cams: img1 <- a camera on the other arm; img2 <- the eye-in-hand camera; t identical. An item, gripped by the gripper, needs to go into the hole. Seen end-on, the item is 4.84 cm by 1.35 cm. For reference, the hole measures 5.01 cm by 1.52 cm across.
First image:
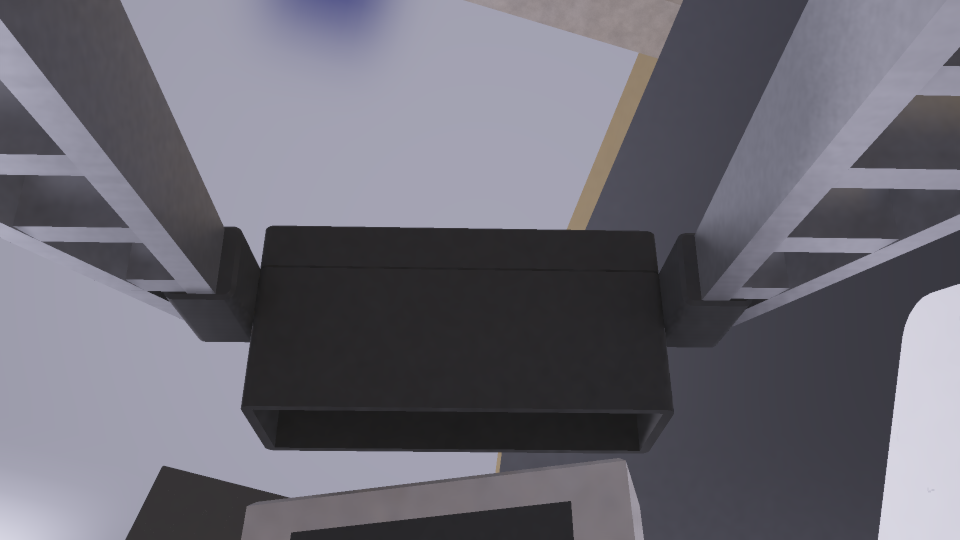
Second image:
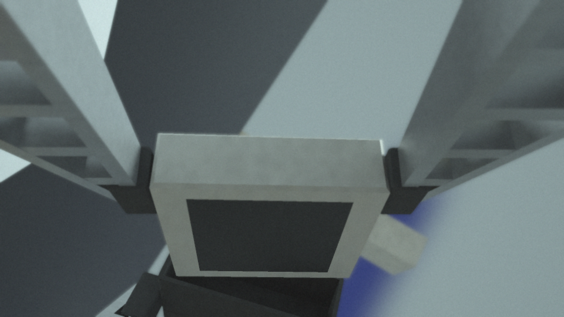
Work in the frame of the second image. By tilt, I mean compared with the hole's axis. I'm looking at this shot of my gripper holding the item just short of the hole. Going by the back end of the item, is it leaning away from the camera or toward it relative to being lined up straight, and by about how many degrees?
Toward the camera, 9.7°
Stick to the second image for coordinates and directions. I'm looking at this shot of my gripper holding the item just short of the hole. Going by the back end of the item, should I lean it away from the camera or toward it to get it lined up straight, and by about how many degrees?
Away from the camera, 9.7°
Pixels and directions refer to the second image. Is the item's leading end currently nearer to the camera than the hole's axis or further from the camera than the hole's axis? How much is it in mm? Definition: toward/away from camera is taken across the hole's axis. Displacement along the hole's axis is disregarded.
2.9 mm further
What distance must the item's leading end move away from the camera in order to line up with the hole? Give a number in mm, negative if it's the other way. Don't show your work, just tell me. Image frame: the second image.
-2.9
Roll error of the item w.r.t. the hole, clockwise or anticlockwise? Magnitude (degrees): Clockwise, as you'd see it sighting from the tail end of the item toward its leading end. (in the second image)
16.5° anticlockwise
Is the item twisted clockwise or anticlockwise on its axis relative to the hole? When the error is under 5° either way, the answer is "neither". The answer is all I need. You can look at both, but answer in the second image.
Anticlockwise
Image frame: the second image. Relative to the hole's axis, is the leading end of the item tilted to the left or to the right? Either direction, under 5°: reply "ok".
ok
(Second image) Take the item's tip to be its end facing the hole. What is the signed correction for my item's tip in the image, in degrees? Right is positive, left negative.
-1.7°
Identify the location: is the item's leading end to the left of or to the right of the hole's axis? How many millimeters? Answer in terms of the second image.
2.3 mm right
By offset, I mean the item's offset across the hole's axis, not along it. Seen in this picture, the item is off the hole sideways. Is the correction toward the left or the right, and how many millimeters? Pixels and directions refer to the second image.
Toward the left, 2.3 mm
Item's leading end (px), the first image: (443, 500)
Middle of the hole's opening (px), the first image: (458, 431)
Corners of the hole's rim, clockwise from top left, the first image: (251, 409), (663, 413), (639, 450), (274, 447)
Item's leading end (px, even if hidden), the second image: (263, 255)
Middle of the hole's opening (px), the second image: (252, 277)
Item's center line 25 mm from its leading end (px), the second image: (267, 215)
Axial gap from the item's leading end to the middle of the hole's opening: 8.1 mm
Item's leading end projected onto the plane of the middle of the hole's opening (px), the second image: (261, 270)
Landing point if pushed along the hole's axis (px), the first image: (445, 439)
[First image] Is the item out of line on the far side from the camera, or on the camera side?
On the far side from the camera, 3.2 mm.
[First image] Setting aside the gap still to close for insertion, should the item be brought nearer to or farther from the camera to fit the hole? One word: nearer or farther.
nearer
